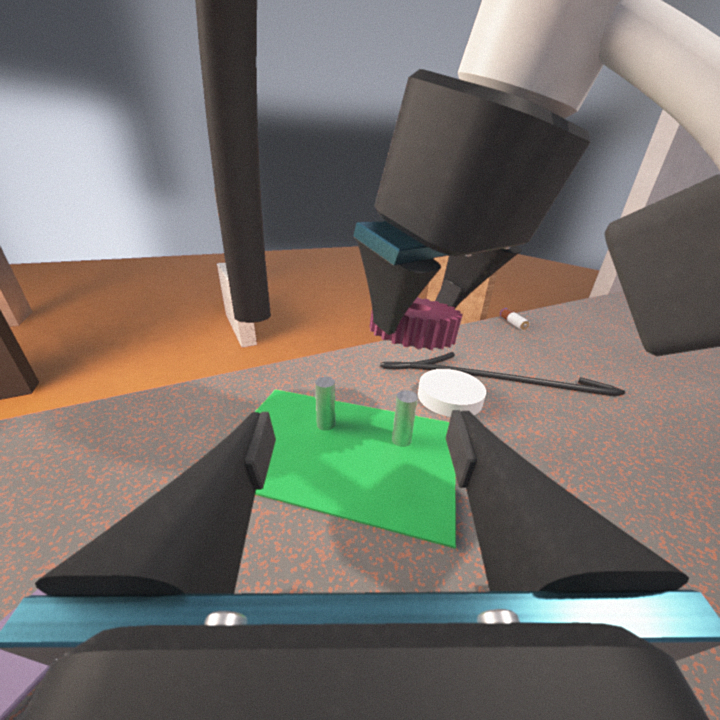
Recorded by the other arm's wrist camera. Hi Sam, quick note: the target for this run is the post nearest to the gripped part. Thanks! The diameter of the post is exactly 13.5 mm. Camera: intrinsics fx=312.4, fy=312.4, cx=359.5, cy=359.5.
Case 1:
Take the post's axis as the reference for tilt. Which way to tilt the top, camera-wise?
Toward the camera.

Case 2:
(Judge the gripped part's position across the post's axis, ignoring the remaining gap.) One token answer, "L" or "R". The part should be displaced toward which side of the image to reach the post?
R

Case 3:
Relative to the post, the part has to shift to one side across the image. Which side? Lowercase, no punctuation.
right

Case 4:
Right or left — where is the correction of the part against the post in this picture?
Right

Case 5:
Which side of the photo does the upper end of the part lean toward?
The right.

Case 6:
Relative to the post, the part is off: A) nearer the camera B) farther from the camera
A

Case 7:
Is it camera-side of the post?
Yes.
